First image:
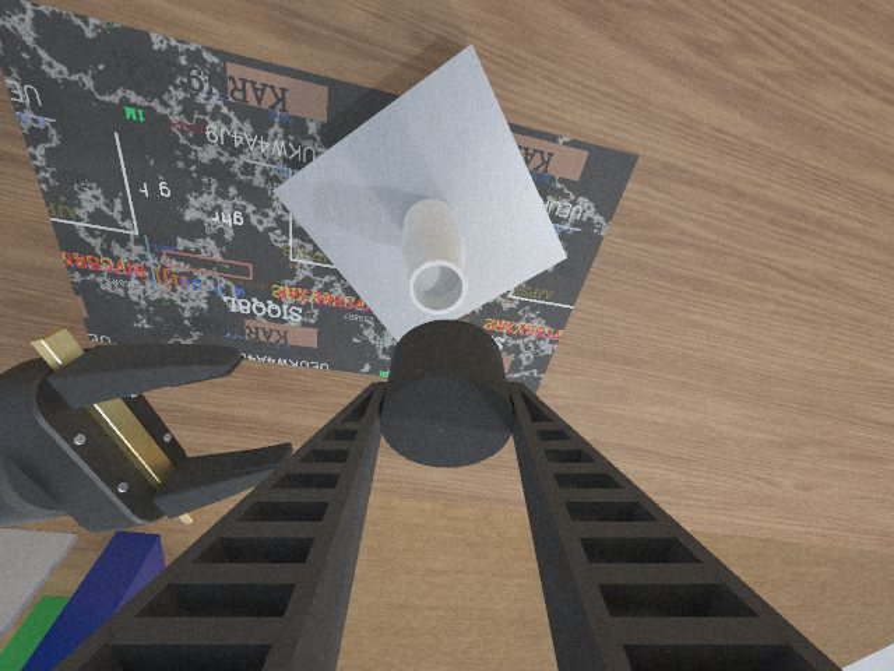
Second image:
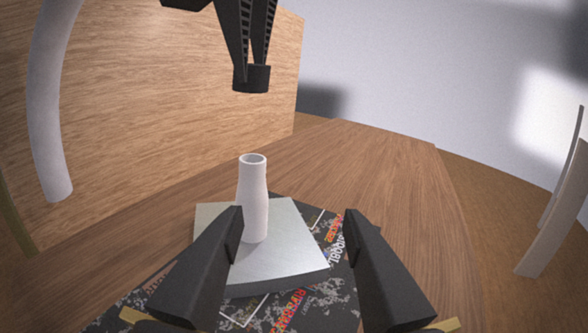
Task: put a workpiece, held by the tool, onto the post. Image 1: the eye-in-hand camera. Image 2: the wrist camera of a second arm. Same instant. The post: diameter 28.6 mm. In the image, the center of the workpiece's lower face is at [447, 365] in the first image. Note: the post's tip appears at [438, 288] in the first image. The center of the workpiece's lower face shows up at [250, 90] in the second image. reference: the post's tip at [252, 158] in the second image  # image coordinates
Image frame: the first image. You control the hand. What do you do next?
Swing the workpiece's rear end 4° to the right and 3° toward the viewer, pivoting on its leading end. Shift the workpiece 5.9 mm away from the viewer. Then push it straight on.
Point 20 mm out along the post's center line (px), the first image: [440, 308]
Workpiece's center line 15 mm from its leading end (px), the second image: [251, 74]
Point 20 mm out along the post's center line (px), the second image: [253, 139]
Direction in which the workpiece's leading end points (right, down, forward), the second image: [-0.14, 0.87, 0.48]
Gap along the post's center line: 68.6 mm
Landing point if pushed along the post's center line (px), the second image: [247, 157]
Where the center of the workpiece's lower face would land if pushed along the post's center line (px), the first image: [436, 277]
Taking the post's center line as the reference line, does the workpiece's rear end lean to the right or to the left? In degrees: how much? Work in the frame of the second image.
1° right
